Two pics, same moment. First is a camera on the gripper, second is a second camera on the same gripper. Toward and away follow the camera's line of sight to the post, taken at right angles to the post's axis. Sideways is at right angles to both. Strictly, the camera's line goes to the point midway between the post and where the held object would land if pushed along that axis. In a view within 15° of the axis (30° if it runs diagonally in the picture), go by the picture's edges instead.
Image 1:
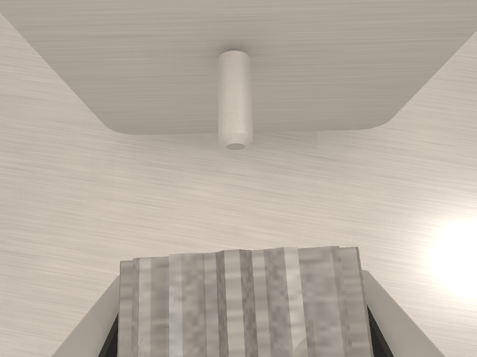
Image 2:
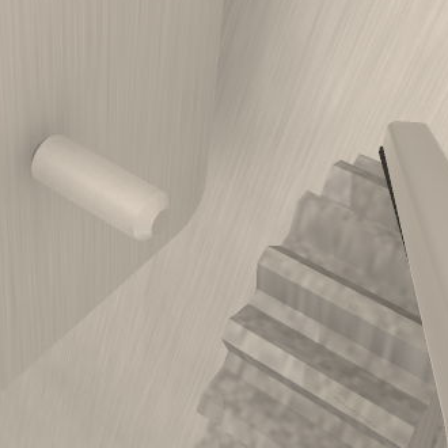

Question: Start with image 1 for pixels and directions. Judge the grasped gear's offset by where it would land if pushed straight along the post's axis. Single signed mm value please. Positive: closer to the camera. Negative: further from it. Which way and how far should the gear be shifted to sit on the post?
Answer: -3.8
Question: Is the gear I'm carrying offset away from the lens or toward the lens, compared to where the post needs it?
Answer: It's offset toward the lens.
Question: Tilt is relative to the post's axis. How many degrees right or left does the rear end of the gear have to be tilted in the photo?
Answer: 2° left.
